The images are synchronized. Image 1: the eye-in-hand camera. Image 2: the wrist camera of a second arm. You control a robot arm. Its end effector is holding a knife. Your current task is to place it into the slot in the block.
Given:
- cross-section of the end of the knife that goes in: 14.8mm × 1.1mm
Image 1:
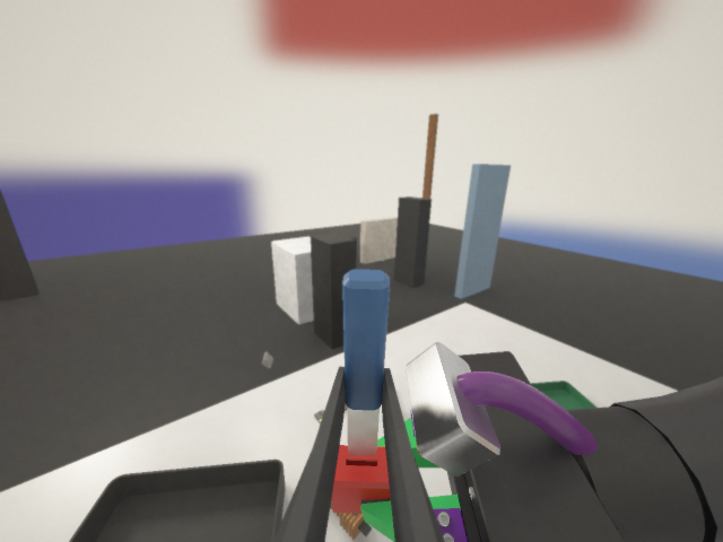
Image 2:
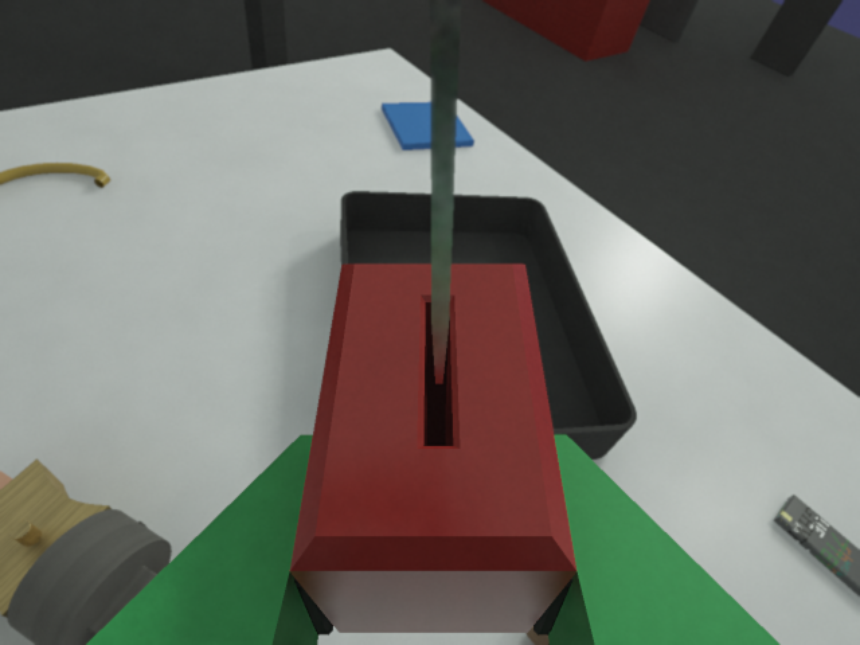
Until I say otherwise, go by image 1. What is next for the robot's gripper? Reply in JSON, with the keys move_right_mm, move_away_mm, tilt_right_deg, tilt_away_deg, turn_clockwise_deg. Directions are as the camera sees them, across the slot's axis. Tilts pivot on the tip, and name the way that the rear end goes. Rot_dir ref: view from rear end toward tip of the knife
{"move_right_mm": 0.0, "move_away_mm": 0.0, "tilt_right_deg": 0, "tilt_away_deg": 0, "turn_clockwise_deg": 0}
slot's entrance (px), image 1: [362, 462]
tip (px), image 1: [362, 455]
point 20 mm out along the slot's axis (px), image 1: [362, 439]
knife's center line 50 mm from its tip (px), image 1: [363, 387]
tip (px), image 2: [438, 316]
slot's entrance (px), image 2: [437, 362]
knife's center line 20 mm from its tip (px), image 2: [441, 69]
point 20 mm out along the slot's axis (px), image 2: [440, 176]
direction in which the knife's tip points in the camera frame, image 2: [0.00, 0.65, 0.76]
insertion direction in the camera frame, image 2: [0.00, 0.65, 0.76]
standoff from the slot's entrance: 6.5 mm
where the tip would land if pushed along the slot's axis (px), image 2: [437, 362]
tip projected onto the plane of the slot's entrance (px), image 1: [362, 462]
